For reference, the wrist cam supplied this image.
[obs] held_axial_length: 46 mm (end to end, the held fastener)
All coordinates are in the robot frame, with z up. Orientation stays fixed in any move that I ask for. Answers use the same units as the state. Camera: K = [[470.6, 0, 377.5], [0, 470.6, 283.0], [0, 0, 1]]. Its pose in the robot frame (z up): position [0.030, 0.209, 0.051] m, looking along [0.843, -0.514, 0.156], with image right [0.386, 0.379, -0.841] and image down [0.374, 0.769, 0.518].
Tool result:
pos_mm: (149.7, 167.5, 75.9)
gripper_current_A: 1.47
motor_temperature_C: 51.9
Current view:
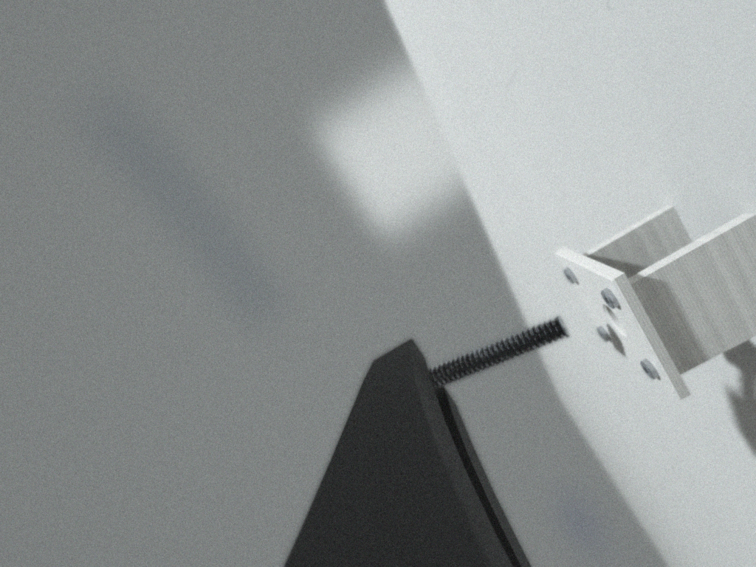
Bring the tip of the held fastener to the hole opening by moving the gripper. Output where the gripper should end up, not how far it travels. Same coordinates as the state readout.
(148.8, 172.0, 66.7)
